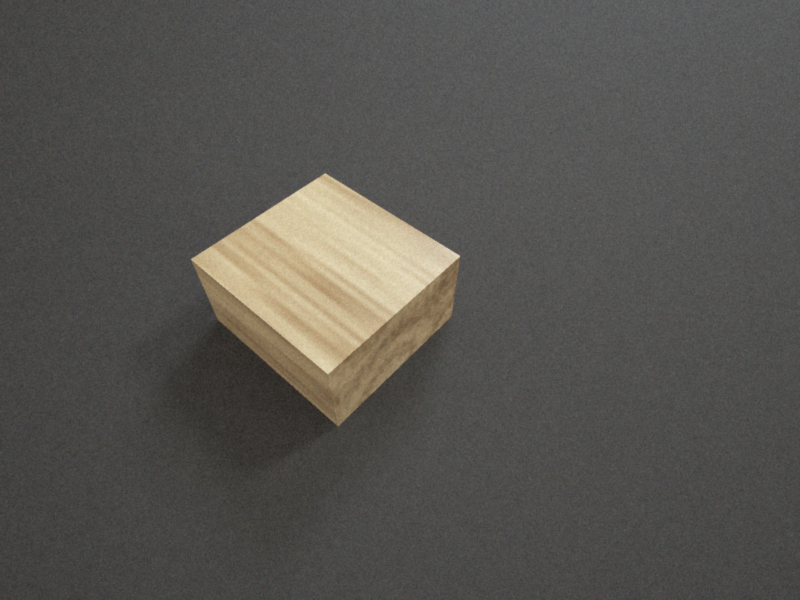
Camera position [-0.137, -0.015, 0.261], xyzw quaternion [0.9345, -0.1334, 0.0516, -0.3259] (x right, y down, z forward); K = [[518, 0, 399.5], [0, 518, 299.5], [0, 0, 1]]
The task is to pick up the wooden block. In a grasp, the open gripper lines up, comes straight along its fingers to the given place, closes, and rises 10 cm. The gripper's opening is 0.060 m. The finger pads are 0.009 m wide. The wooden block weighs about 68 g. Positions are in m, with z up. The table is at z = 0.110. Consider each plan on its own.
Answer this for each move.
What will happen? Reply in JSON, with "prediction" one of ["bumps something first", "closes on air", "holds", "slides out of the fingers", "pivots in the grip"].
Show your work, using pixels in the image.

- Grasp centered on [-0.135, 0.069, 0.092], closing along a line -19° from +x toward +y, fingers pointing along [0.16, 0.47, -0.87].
Open fingertips: [247, 415] and [417, 422]
Their height above the table: -0.018 m
Way in: a finger hits the table at [199, 434].
Answer: {"prediction": "bumps something first"}

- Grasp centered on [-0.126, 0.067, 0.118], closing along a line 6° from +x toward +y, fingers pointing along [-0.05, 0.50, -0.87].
Open fingertips: [259, 412] and [441, 350]
Their height above the table: 0.008 m
Way in: clear.
The fingers overlap it by 0.025 m from their tips.
They meet a corner or a slope.
That's too steep for friction to hold.
Answer: {"prediction": "slides out of the fingers"}
